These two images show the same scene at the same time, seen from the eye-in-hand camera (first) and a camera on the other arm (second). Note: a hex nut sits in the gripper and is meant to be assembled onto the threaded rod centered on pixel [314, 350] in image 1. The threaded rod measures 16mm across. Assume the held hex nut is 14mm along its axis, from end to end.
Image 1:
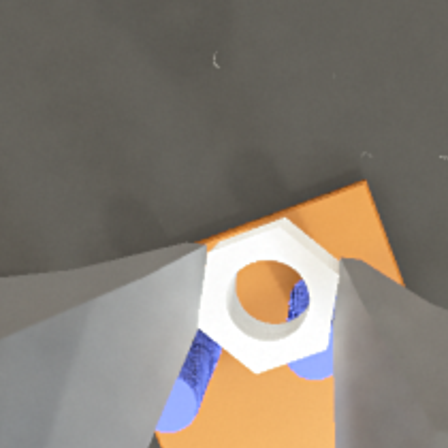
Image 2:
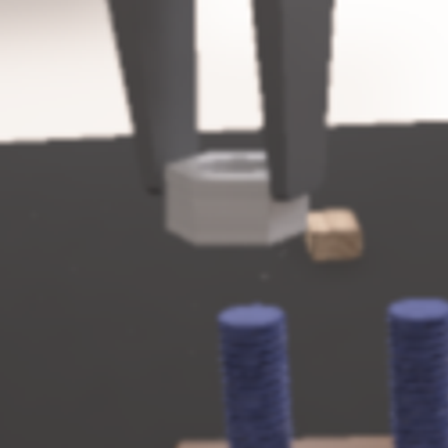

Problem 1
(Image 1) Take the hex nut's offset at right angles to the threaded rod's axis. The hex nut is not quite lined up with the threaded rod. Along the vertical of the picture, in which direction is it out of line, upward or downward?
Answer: Upward
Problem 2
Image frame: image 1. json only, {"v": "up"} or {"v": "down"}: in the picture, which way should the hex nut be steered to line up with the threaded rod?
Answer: {"v": "down"}
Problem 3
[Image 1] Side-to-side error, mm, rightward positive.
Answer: -8.4 mm
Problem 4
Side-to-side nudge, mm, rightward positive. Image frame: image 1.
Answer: 8.4 mm
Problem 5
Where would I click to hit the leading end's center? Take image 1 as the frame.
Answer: (274, 285)
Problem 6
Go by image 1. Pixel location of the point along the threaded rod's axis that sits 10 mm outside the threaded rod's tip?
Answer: (314, 363)
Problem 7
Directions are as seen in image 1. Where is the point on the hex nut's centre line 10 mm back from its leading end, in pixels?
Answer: (269, 296)
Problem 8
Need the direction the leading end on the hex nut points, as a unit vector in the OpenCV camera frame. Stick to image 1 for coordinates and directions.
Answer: [0.04, -0.15, 0.99]
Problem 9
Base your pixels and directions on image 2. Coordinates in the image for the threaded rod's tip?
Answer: (251, 314)
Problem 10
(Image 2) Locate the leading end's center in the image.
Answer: (237, 229)
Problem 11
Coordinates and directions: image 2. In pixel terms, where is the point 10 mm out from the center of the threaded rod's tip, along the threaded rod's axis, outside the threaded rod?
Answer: (248, 272)
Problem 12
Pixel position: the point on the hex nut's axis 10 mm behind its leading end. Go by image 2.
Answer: (236, 182)
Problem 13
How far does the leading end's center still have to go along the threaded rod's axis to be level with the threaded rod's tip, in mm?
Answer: 25.5 mm
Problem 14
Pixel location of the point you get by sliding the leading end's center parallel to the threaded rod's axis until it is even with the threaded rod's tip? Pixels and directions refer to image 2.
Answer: (244, 346)
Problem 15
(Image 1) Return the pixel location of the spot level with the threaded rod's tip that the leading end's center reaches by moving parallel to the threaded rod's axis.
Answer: (279, 262)
